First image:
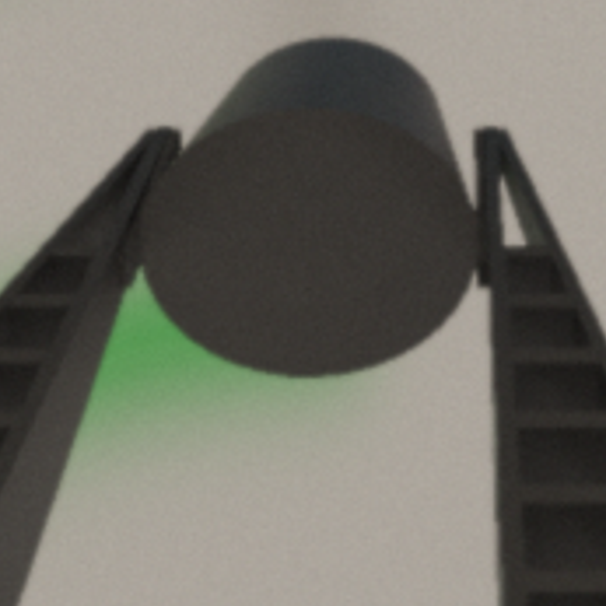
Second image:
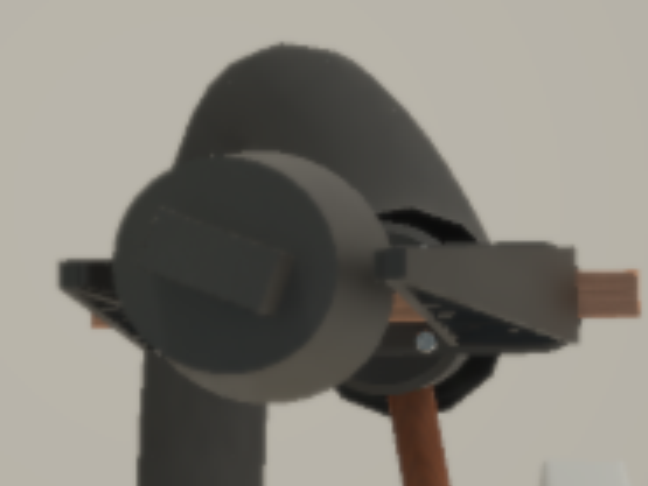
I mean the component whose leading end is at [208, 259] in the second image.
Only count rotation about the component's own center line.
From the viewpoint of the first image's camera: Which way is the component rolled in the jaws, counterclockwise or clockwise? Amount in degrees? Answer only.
21.5 deg counterclockwise

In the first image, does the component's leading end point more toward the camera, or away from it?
Away
